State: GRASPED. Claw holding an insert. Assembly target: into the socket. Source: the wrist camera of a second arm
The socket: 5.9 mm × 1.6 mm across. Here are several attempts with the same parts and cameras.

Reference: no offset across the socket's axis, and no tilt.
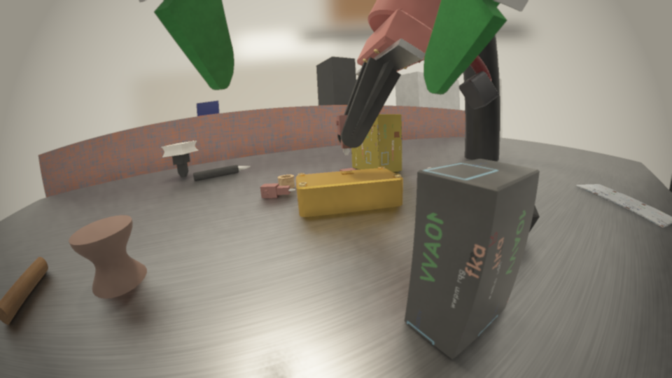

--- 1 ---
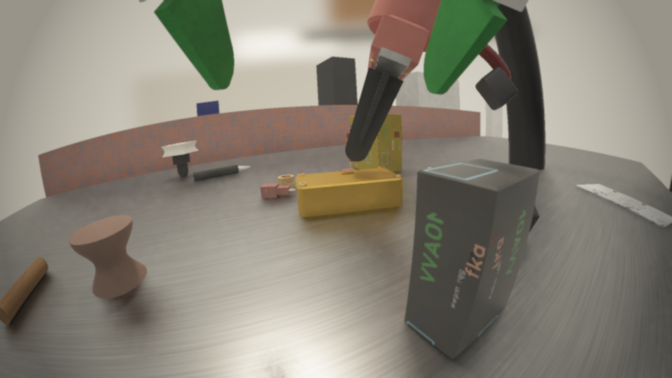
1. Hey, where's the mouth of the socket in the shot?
(347, 171)

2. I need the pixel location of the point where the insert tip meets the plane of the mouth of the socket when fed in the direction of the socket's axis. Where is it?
(352, 171)

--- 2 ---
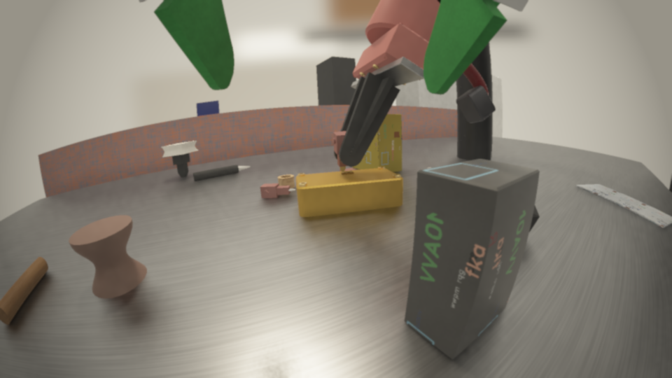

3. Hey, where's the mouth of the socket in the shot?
(347, 171)

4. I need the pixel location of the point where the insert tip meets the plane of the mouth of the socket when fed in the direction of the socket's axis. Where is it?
(342, 172)

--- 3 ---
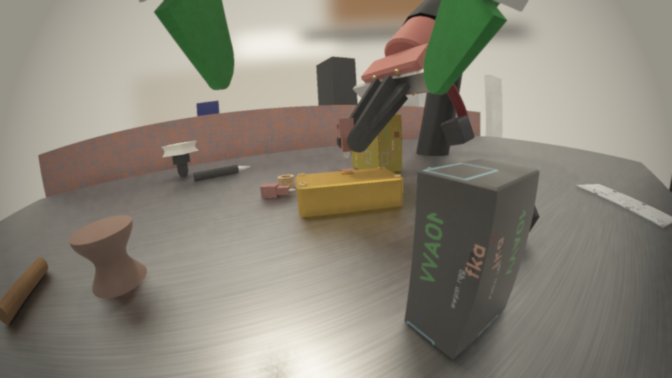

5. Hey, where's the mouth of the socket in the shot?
(347, 171)

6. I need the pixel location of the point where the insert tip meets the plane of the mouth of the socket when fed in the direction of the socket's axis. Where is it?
(347, 171)

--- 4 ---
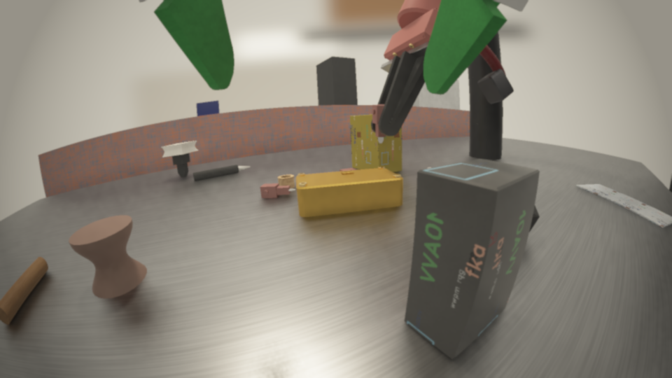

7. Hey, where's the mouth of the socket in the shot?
(347, 171)

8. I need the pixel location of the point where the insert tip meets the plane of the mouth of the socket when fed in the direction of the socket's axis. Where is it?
(381, 168)

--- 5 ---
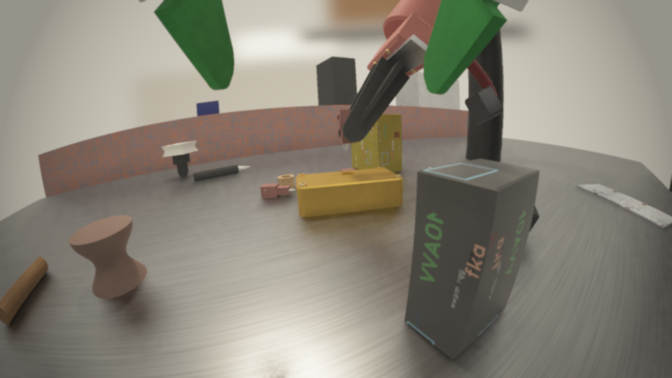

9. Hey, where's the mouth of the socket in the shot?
(347, 171)

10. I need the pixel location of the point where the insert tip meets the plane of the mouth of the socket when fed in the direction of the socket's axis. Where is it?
(346, 172)

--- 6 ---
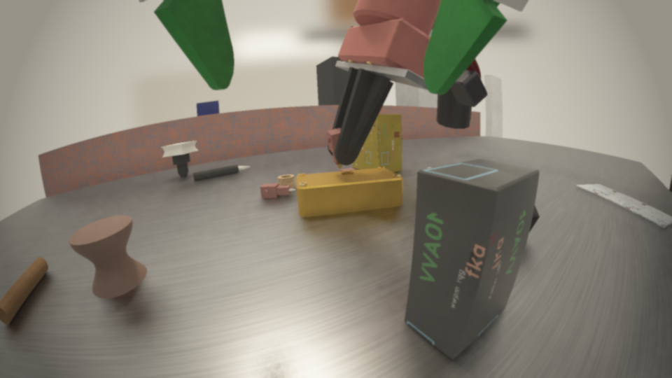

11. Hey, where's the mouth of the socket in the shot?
(347, 171)

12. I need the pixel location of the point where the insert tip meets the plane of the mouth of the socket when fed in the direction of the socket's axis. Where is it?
(340, 172)

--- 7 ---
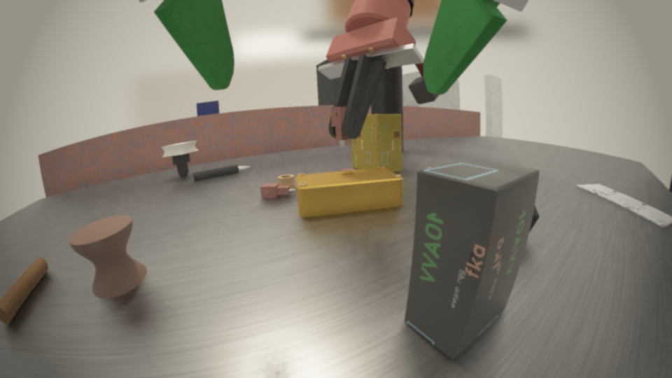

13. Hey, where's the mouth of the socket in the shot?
(347, 171)

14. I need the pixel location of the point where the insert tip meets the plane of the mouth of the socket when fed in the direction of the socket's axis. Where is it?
(343, 171)
